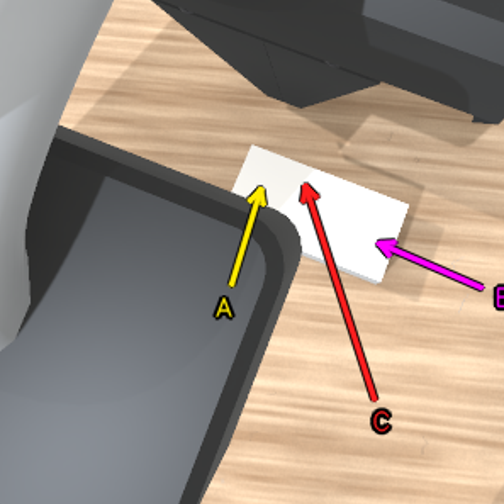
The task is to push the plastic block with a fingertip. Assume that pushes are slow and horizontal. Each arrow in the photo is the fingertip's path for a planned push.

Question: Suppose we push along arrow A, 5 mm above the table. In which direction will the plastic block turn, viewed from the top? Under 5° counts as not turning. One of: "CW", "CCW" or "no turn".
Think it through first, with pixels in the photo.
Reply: The push goes from (231, 284) to (260, 189).
In the photo, it goes mostly up.
The center of mass is at (314, 215).
The push's line passes left of the center of mass.
Pushing up, left of the center of mass, turns it clockwise.
Answer: CW
